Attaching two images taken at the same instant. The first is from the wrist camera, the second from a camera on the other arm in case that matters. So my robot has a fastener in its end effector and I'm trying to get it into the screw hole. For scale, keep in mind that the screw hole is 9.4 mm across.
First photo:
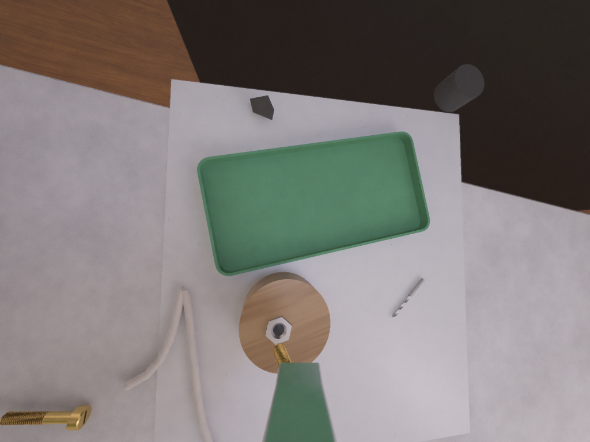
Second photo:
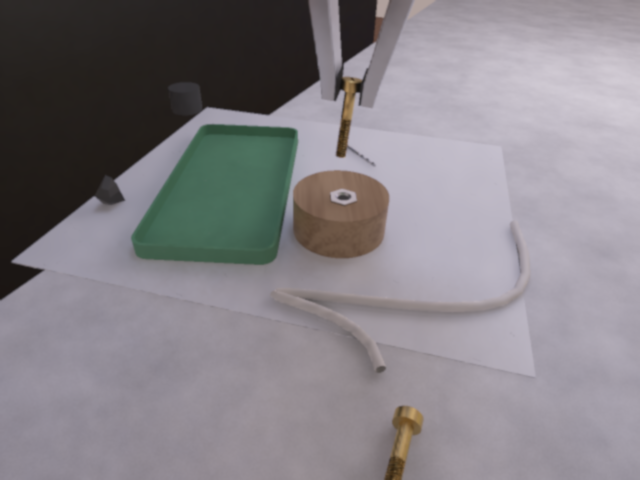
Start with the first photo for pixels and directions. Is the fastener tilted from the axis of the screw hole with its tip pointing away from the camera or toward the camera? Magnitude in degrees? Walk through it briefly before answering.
If it were straight, the fastener would be seen about 27° from end-on
It's seen about 33° from end-on
Its rear end leans 33 - 27 = 6° away from the camera, so its tip points toward the camera
Final answer: 6° toward
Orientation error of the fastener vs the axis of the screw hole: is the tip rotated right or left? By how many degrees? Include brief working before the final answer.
Tip at (278, 348)
10 mm back along its center line: (282, 358)
If it were straight, that would be at (280, 357)
The difference has a component of 1.9 px right
At about 1.67 px/mm, that's 1.9 / 1.67 = 1.1 mm
Its rear end leans asin(1.1 / 10) = 6° that way, so its tip points left
Final answer: 6° left
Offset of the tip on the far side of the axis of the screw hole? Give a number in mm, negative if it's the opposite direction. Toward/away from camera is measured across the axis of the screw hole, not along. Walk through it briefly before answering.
The first photo: tip at (278, 348), screw hole at (278, 330)
The second photo: tip at (340, 156), screw hole at (343, 196)
Let g be the gap along the axis, d the offset away from the first photo's camera, and s the offset to the right in the first photo
s ≈ -2.2 mm
In the first photo it looks 10.3 mm out along the axis: 0.4 g + 0.91 d + 0.01 s = 10.3
In the second photo it looks 28.6 mm out along the axis: 0.85 g + 0.01 d + 0.53 s = 28.6
Solving: g = 35.1 mm, d = -4.1 mm
Final answer: -4.1
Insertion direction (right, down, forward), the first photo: [-0.18, 0.06, 0.98]
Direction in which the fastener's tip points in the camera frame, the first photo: [-0.30, -0.01, 0.95]
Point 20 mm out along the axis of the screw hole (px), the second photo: (344, 173)
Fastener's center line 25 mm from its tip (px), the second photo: (345, 122)
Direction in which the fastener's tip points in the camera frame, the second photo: [-0.12, 0.85, 0.52]
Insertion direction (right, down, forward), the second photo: [-0.03, 0.79, 0.61]
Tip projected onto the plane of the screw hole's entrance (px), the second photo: (337, 197)
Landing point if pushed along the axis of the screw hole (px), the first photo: (275, 326)
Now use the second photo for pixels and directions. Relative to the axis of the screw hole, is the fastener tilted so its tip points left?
Yes
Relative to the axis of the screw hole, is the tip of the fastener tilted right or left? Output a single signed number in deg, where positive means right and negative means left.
-5
